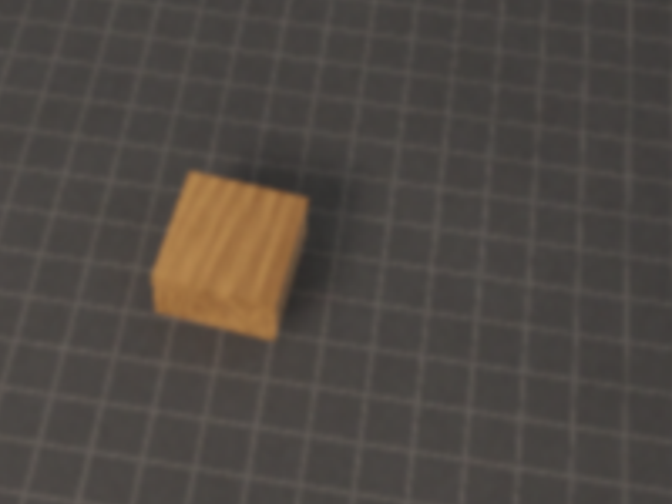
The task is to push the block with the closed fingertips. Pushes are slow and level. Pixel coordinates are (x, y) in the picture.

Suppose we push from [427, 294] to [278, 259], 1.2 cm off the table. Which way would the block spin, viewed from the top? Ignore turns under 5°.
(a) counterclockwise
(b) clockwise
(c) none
c
